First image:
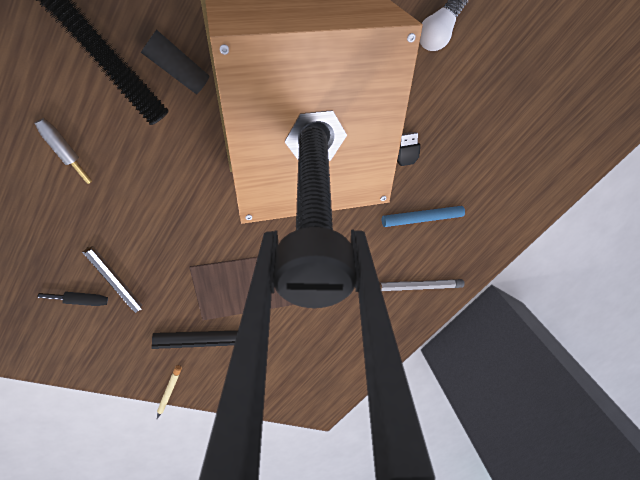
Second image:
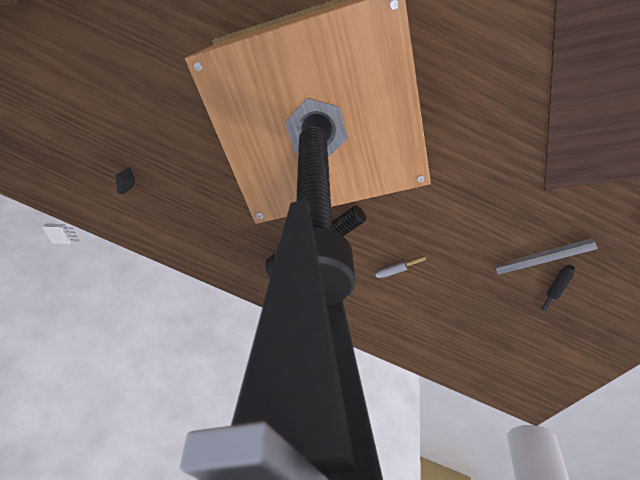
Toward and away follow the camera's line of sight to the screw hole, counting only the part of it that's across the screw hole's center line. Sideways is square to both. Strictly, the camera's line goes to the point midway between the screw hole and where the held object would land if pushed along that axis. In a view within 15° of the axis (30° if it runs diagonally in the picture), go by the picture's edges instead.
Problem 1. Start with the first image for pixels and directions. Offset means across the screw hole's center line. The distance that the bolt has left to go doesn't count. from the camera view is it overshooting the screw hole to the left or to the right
to the left

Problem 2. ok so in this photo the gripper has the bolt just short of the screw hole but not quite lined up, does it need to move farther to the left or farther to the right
farther to the right

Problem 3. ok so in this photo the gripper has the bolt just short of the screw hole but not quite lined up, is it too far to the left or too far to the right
too far to the left

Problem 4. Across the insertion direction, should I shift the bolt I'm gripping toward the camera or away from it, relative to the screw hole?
I should shift it away from the camera.

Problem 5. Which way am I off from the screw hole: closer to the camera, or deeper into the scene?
Closer to the camera.

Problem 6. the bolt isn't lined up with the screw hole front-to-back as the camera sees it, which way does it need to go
back, away from the camera

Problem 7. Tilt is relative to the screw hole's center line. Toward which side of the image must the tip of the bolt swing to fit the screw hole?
Left

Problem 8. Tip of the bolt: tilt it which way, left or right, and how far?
12° to the left
